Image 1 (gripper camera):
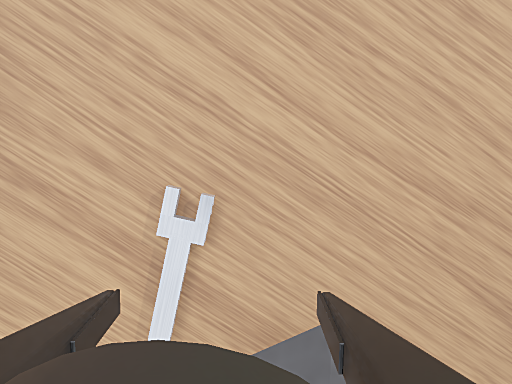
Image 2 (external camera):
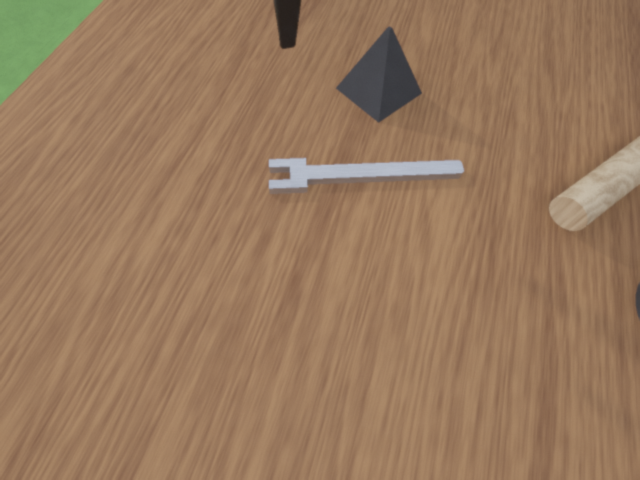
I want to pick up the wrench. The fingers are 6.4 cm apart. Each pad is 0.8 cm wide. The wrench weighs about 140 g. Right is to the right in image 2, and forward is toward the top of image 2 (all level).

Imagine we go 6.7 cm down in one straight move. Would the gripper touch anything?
No.
